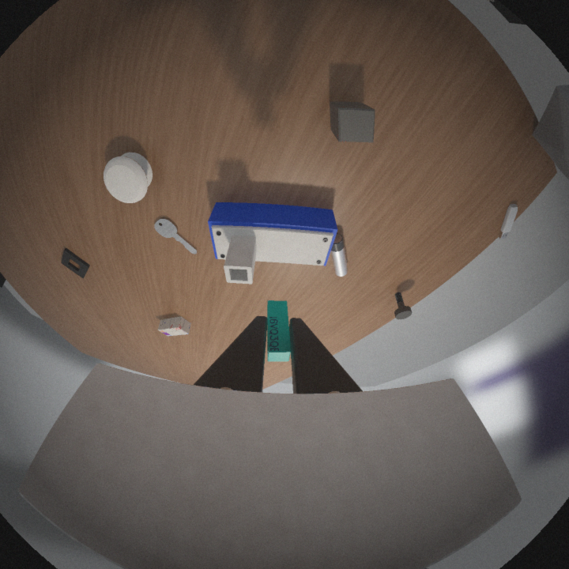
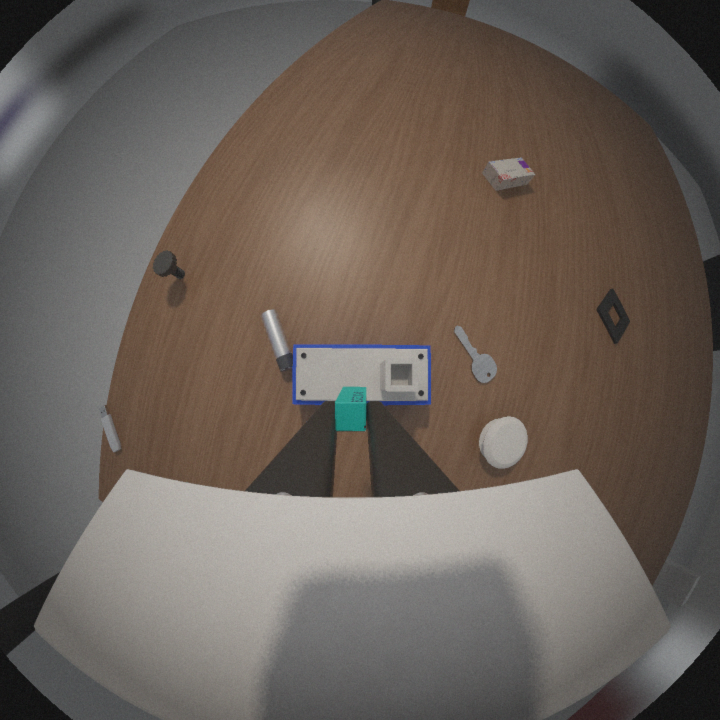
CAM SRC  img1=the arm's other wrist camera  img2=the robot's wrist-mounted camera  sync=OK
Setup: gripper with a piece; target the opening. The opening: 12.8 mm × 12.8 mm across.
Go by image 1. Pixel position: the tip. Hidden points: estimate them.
(276, 306)
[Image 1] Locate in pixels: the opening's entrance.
(238, 275)
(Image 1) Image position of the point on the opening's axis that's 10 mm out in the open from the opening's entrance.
(236, 286)
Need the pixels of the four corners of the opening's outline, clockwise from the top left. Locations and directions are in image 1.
(228, 269), (246, 270), (247, 281), (230, 280)
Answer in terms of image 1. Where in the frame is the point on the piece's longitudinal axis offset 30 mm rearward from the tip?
(278, 350)
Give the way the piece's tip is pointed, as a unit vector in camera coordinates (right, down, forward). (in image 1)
[-0.03, -0.70, 0.71]
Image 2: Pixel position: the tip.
(354, 398)
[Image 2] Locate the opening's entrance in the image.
(401, 374)
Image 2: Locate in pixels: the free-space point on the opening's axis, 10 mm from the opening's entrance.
(404, 374)
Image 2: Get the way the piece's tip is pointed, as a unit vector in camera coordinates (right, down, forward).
[0.06, -0.08, 1.00]
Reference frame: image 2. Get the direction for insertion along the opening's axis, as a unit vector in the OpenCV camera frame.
[0.00, 0.09, 1.00]
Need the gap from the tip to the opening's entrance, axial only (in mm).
31.2 mm
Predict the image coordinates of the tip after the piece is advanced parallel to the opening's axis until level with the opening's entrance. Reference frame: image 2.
(354, 395)
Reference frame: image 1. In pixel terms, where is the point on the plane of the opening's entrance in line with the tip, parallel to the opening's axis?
(278, 266)
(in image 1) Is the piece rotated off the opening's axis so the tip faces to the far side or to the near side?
Far side
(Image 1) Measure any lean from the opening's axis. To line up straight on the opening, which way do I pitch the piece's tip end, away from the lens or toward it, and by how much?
Toward the lens, 10°
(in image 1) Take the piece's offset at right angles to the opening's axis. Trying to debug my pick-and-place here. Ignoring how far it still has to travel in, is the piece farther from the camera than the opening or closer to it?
Closer
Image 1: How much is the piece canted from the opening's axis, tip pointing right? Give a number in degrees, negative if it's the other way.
-2
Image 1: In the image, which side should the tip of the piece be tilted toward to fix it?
Right
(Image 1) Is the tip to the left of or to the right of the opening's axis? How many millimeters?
Right, 27.0 mm
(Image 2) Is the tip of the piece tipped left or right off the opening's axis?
Right
